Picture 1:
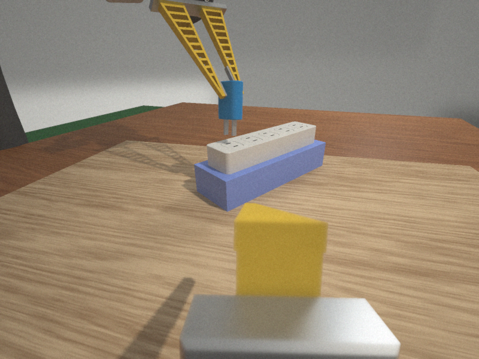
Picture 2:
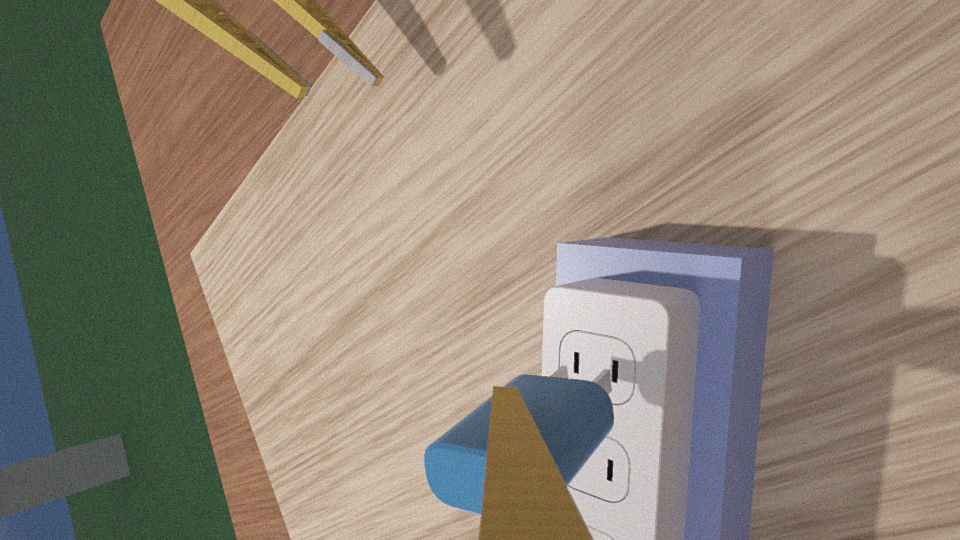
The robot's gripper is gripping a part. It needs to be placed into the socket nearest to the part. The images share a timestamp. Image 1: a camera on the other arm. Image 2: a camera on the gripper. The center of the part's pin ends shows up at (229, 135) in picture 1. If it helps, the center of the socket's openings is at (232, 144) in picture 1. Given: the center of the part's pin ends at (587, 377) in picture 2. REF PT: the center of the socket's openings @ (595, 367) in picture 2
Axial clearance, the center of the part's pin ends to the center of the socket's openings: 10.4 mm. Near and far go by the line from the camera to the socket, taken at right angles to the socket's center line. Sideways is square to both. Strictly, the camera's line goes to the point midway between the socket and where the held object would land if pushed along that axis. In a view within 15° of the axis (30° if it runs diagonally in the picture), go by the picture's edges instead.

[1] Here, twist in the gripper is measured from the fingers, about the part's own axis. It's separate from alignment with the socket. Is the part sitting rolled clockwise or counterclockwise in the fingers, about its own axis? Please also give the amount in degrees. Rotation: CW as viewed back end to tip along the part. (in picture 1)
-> 6 deg counterclockwise
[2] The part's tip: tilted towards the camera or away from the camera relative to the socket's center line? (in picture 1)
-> Towards
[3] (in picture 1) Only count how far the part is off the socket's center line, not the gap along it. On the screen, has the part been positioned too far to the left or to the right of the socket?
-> It has been positioned too far to the left.
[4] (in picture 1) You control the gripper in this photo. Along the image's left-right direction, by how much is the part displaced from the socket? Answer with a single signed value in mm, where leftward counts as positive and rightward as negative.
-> +2.0 mm
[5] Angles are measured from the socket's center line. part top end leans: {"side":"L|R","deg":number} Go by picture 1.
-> {"side":"R","deg":2}
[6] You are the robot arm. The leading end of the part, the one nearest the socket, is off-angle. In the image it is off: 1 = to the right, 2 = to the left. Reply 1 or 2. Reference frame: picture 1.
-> 2
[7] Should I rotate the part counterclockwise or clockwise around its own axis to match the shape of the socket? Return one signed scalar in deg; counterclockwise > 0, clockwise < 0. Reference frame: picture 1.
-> -6
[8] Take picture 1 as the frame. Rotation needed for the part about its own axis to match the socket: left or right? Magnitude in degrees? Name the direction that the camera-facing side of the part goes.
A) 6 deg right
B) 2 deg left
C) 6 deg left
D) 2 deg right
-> C
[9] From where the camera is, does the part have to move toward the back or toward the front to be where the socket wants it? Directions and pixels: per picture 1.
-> front
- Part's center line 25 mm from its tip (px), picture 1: (230, 112)
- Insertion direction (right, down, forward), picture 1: [0.01, 0.89, 0.45]
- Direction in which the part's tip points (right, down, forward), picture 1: [-0.02, 0.96, 0.29]
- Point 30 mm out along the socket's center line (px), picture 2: (539, 393)
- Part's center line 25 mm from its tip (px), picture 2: (546, 417)
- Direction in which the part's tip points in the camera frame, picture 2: [0.54, -0.25, 0.80]
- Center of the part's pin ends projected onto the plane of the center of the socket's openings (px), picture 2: (604, 368)
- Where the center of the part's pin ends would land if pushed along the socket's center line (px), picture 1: (230, 144)
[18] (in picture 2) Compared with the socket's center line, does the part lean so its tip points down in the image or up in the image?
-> Up
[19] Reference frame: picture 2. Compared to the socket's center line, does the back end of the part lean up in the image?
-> No
